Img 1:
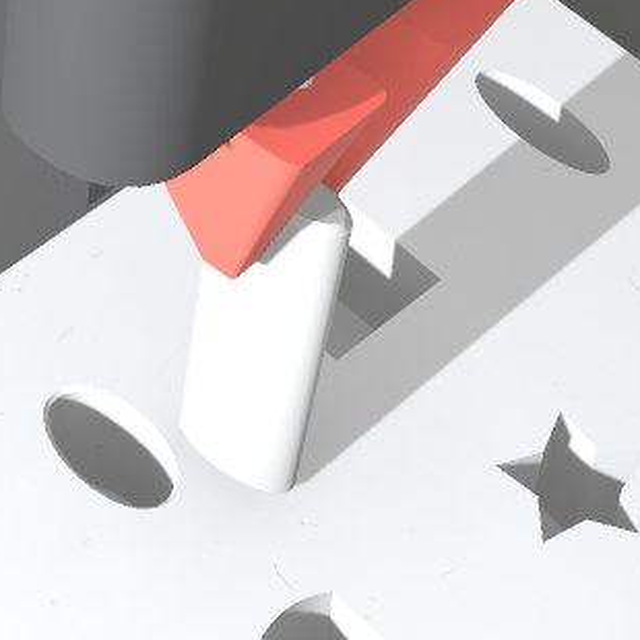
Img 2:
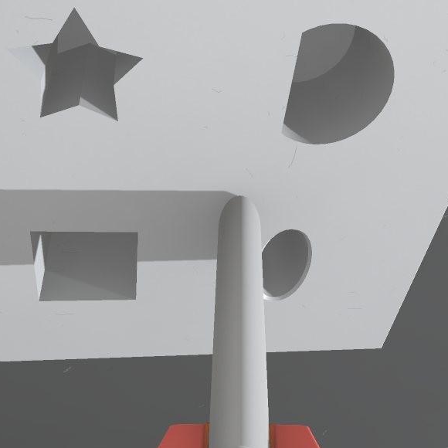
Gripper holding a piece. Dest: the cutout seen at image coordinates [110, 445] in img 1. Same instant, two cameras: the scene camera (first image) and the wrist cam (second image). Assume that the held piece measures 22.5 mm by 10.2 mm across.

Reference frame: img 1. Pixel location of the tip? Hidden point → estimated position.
[235, 452]
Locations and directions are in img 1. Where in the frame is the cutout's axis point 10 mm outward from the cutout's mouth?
[109, 410]
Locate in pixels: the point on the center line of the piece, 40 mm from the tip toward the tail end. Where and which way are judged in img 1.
[267, 284]
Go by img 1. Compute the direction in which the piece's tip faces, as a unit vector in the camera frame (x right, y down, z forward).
[-0.10, 0.70, 0.71]
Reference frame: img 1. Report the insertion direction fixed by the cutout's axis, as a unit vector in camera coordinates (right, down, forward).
[0.00, 0.64, 0.77]
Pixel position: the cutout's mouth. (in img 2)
[282, 267]
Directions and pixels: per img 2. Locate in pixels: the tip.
[239, 228]
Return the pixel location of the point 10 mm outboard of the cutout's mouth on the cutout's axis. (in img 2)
[290, 296]
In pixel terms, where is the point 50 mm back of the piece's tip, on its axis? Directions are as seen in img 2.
[239, 422]
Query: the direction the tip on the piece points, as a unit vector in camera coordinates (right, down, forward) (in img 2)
[-0.01, -0.62, 0.79]
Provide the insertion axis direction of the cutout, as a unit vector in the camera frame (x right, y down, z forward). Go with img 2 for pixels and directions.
[-0.14, -0.63, 0.77]
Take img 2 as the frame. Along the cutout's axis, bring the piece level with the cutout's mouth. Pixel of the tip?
[239, 226]
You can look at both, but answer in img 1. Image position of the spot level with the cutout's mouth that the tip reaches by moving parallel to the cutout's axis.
[235, 454]
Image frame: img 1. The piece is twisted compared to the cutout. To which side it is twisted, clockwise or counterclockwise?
Counterclockwise
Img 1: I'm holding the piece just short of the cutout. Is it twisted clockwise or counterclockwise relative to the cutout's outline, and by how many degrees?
Counterclockwise, 7.2 degrees.
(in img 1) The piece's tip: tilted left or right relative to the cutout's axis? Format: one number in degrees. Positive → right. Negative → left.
-5.6
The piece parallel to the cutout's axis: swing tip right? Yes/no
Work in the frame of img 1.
yes
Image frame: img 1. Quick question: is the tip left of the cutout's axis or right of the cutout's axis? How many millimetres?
right, 19.6 mm
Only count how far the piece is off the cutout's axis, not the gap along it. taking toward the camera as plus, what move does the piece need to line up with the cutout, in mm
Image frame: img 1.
-1.6 mm
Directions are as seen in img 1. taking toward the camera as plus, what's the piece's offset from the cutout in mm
+1.6 mm
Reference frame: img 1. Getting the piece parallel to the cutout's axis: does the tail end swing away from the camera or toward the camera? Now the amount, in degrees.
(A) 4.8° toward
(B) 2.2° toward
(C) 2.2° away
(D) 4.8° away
A
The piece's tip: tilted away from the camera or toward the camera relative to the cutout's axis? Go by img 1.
toward
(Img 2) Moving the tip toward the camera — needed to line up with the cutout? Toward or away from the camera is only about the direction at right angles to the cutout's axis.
no
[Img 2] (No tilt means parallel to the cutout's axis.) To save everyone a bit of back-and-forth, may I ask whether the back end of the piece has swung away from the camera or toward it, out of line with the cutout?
Toward
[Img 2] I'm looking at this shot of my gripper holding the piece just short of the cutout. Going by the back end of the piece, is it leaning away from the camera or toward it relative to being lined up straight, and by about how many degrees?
Toward the camera, 2.4°
